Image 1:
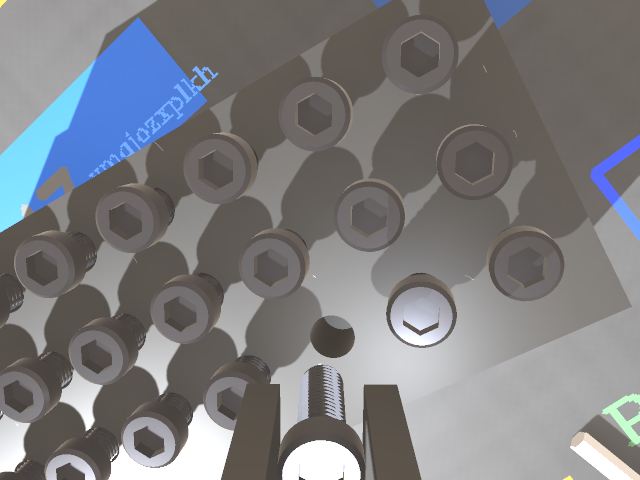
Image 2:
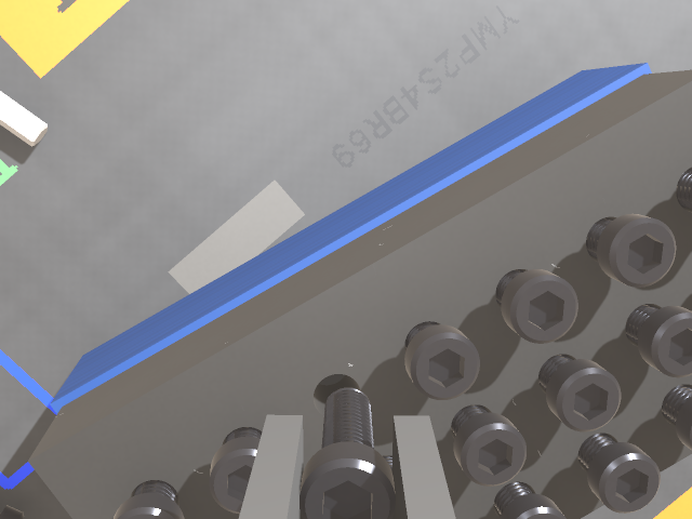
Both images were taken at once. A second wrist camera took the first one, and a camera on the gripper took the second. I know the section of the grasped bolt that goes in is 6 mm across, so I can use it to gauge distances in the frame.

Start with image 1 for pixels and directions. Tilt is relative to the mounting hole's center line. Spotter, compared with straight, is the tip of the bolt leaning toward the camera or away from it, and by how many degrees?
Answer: Away from the camera, 3°

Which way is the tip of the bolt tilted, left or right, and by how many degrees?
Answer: Left, 8 degrees

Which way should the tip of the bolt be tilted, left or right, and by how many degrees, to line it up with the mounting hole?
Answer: Right, 8 degrees

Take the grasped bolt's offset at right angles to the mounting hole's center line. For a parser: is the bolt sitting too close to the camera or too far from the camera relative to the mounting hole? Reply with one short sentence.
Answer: It is too far from the camera.

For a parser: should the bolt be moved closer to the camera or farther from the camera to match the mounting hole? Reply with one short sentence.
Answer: It should be moved closer to the camera.
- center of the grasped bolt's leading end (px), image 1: (321, 383)
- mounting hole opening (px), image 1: (332, 336)
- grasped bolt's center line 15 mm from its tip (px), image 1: (321, 440)
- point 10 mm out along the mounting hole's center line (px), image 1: (323, 363)
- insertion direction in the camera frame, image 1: [0.14, -0.22, 0.96]
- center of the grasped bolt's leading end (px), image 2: (348, 408)
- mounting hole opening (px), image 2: (337, 396)
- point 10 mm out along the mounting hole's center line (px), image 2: (347, 427)
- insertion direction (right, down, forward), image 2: [-0.14, -0.22, 0.97]
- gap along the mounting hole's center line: 10.4 mm
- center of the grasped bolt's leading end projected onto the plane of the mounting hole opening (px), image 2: (337, 377)
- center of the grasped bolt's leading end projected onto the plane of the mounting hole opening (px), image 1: (331, 354)

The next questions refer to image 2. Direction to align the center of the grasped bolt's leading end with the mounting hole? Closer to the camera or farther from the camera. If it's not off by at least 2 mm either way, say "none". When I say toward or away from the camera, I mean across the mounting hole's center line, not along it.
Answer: farther

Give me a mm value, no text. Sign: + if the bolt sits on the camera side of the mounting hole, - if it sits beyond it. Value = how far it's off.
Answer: 2.7
